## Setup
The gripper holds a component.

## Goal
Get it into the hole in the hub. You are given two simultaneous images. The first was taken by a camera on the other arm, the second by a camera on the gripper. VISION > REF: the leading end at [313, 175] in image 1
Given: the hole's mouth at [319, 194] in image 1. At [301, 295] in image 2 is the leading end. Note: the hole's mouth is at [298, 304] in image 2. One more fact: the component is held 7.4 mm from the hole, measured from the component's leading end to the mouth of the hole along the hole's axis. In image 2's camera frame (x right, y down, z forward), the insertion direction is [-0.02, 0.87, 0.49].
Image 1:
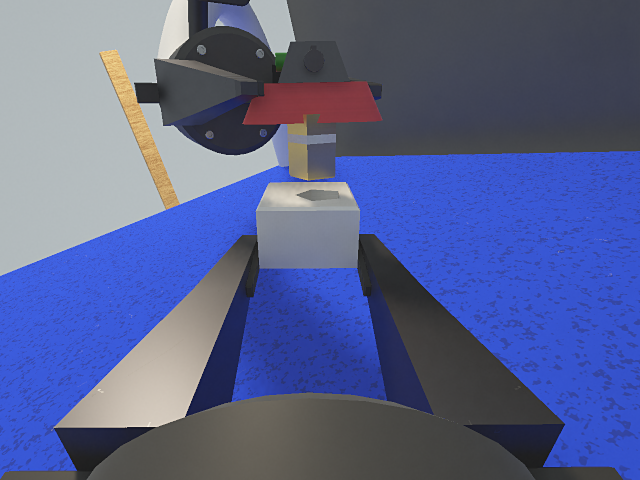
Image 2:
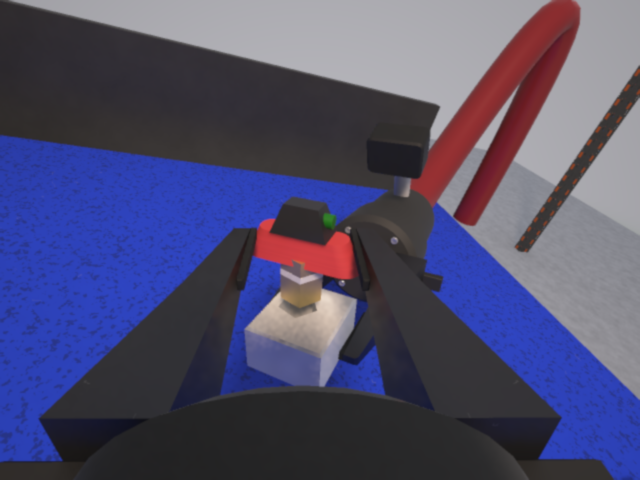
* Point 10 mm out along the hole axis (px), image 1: [319, 169]
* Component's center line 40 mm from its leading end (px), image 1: [312, 61]
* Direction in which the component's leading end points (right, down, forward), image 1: [0.02, 0.92, 0.39]
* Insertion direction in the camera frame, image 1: [0.01, 0.92, 0.38]
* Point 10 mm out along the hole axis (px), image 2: [298, 287]
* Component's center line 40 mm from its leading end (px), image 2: [304, 216]
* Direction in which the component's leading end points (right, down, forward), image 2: [-0.04, 0.87, 0.49]
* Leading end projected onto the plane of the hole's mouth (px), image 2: [300, 308]
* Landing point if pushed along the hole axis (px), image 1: [313, 193]
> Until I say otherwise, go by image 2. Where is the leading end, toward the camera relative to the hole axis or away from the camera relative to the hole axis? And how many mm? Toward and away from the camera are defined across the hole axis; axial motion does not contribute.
Toward, 2.6 mm
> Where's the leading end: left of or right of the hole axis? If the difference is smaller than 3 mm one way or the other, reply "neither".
neither
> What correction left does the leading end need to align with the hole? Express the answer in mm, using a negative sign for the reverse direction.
1.1
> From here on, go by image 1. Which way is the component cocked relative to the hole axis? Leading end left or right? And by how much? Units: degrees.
Right, 1°
